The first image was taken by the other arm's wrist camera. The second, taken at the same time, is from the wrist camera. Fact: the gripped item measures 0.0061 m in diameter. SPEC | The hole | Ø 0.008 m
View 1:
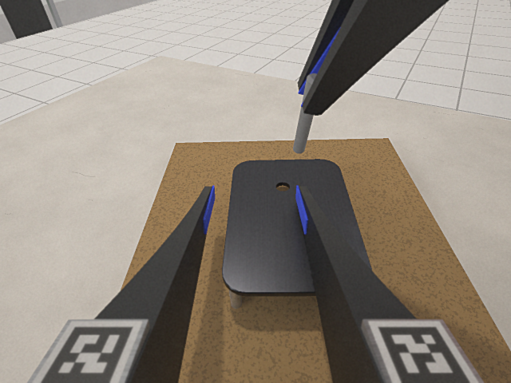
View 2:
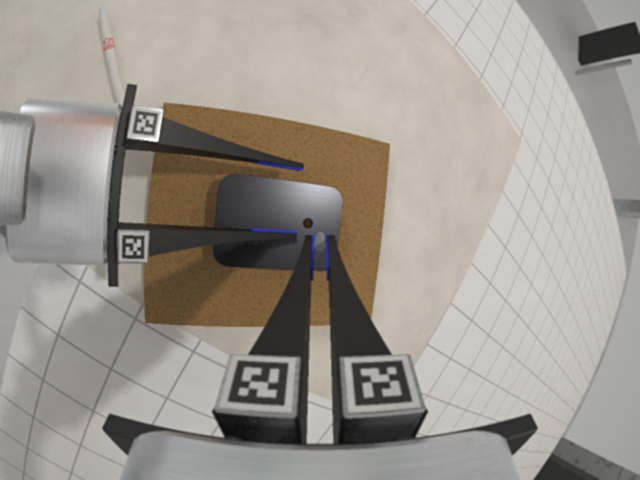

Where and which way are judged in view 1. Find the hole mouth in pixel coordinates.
(282, 186)

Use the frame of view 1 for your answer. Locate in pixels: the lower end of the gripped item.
(298, 148)

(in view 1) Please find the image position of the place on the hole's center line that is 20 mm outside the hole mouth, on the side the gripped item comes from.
(283, 157)

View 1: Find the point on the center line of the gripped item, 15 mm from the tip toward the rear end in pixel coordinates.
(303, 130)

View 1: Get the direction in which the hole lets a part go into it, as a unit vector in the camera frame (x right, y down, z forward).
[0.03, 0.76, 0.65]

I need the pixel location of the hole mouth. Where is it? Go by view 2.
(307, 223)

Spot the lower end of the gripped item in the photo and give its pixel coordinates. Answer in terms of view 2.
(319, 236)

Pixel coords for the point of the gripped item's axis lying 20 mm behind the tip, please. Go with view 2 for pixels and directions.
(319, 239)

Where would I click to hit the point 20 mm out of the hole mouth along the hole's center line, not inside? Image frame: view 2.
(317, 224)

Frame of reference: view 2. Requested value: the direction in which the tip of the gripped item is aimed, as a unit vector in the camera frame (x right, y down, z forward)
[0.00, -0.11, 0.99]

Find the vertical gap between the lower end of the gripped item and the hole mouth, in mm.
25

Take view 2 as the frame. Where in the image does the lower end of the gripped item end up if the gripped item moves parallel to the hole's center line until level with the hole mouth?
(307, 233)

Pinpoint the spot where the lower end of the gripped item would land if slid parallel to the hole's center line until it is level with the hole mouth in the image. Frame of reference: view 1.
(296, 185)

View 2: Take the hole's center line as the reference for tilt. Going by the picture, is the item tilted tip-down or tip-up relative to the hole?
tip-up

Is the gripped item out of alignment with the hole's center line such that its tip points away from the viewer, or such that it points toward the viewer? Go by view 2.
away

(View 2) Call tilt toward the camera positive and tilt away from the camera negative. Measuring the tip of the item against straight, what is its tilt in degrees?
-22°

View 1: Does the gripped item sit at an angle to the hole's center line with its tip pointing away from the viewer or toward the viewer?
away

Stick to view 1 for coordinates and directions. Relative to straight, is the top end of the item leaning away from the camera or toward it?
It leans 21 degrees toward the camera.
